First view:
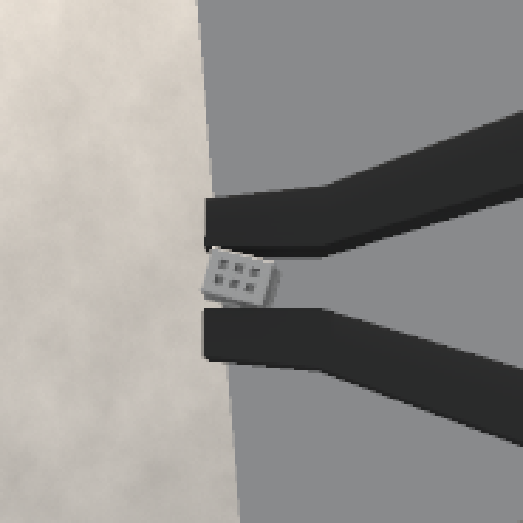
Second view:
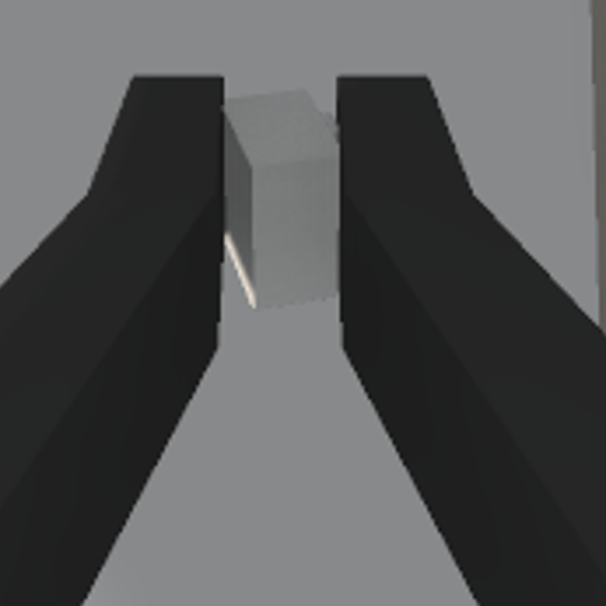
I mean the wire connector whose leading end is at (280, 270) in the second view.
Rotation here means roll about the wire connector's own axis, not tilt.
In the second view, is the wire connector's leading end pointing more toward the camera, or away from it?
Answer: away

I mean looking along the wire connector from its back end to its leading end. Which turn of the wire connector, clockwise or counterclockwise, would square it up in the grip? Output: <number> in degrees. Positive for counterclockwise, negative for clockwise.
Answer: -15

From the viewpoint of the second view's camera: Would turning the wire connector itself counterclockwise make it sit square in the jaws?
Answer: no

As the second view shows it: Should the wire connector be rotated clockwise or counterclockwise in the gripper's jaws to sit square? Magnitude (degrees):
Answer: clockwise, 15°

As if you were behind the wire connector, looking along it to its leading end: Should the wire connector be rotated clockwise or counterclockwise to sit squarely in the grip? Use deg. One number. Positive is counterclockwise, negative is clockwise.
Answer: -15
